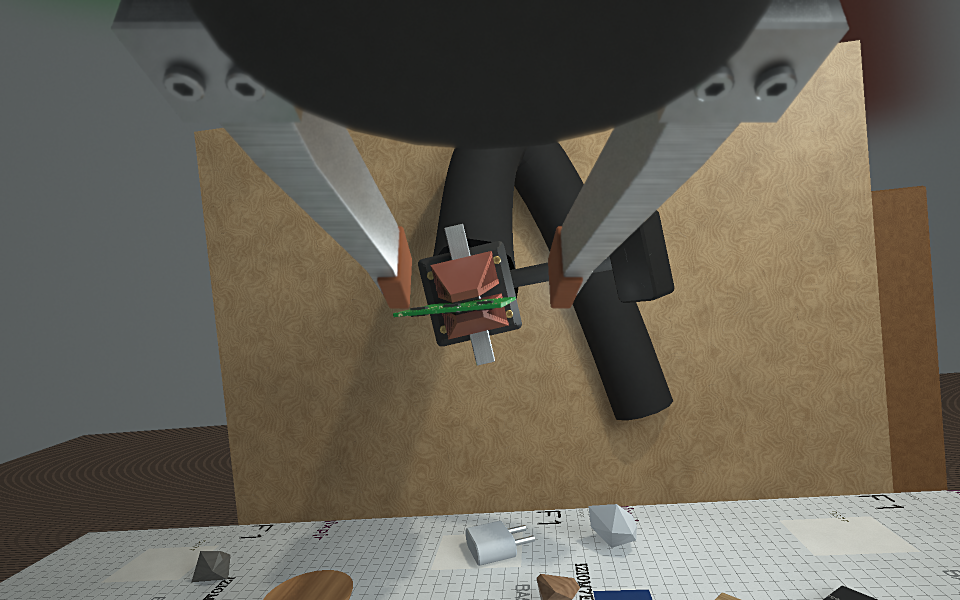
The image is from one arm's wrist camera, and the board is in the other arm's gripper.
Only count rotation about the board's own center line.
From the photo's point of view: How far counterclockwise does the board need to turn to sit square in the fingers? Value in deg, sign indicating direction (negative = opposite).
7.2
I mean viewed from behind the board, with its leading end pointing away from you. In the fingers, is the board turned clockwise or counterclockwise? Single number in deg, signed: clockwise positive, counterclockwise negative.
-7.2
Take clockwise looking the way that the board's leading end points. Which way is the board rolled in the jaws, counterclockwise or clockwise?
counterclockwise
